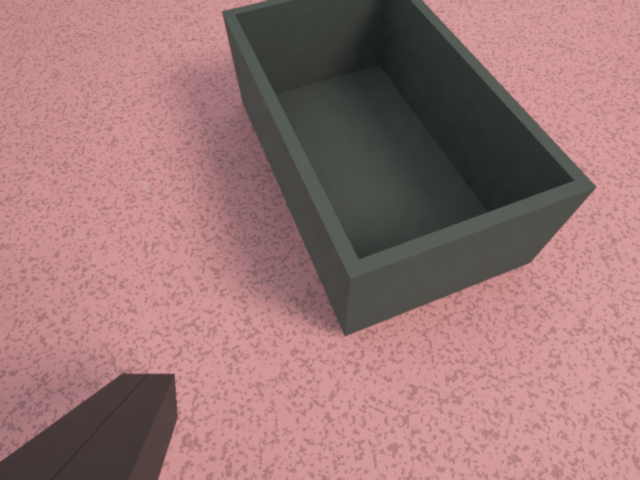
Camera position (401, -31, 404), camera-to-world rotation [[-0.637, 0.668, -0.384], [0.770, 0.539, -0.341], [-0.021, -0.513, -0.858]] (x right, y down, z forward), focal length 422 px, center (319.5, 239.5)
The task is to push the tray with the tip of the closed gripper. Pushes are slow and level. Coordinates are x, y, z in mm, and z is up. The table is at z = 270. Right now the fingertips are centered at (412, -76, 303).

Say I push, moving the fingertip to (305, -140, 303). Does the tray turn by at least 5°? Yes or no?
Yes

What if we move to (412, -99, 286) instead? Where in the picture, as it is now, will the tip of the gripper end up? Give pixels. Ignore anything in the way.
(124, 351)

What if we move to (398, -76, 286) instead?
(214, 363)
